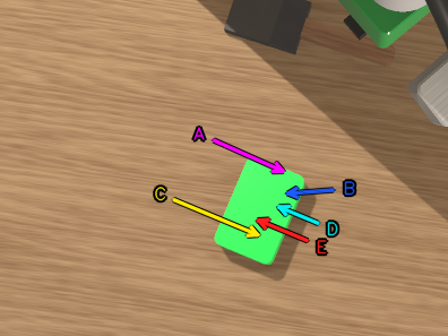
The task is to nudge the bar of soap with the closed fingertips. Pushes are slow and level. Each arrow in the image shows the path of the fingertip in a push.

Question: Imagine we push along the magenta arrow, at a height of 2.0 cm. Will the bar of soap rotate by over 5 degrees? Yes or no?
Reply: Yes

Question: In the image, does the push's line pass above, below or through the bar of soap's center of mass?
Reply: Above it

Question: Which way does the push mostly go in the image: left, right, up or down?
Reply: right

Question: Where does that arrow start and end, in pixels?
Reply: From (214, 140) to (282, 171)
